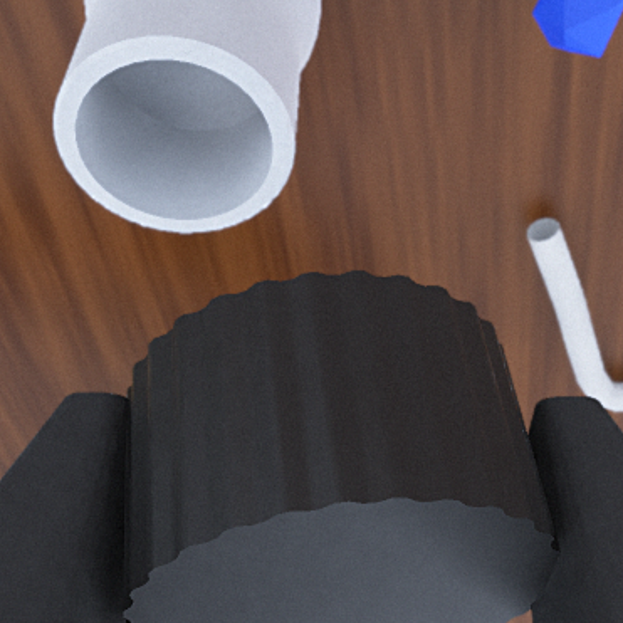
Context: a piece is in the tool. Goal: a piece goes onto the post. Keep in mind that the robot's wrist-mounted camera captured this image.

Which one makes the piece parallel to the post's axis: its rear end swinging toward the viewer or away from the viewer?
toward
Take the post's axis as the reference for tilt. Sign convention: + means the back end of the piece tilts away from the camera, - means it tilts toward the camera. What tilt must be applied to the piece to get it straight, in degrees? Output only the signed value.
-5
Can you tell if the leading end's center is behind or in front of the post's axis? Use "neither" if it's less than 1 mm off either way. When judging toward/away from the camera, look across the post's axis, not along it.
behind
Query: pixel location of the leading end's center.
x=319, y=393
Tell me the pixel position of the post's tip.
x=174, y=145
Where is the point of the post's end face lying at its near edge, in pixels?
x=179, y=44
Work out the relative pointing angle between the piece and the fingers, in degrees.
8
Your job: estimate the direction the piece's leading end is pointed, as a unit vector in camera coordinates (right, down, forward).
[-0.13, -0.77, 0.62]
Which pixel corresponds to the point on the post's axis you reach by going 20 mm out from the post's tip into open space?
x=145, y=282
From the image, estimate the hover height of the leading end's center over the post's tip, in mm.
28.7
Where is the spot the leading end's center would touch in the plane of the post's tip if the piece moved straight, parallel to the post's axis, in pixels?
x=325, y=180
